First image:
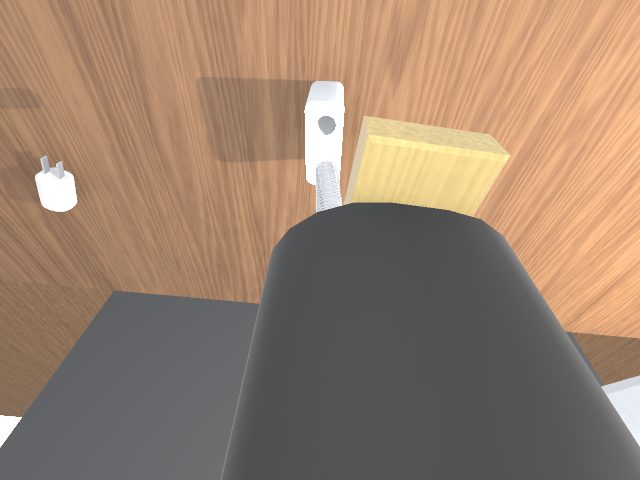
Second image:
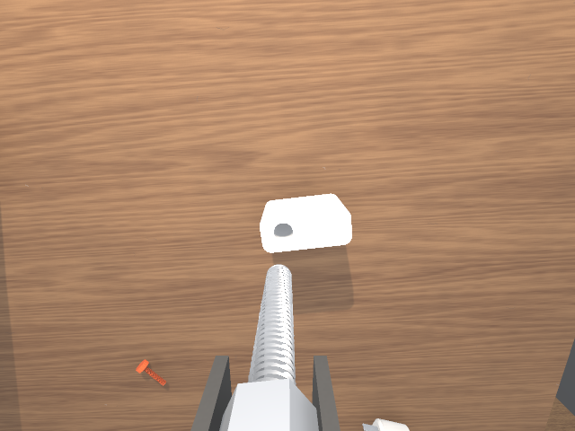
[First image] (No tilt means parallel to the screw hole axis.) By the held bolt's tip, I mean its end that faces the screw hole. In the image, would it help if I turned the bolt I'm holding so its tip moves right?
Yes

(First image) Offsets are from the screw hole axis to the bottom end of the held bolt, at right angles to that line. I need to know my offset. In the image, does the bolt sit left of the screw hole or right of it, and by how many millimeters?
Right of it, 2.8 mm
